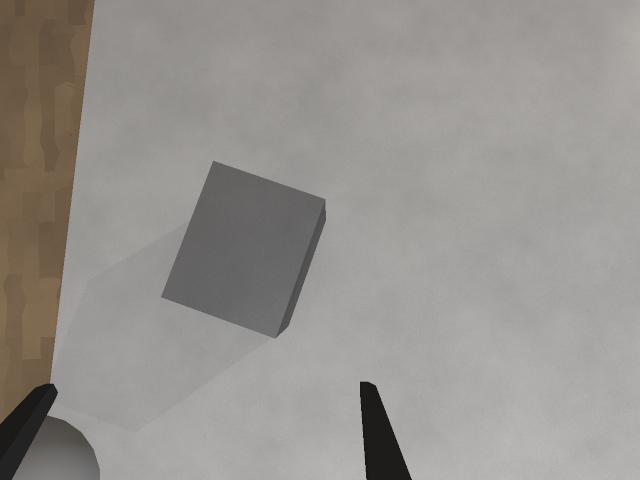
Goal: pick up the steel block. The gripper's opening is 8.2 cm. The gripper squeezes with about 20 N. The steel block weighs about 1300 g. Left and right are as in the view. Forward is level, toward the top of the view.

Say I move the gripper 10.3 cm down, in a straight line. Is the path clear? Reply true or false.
true
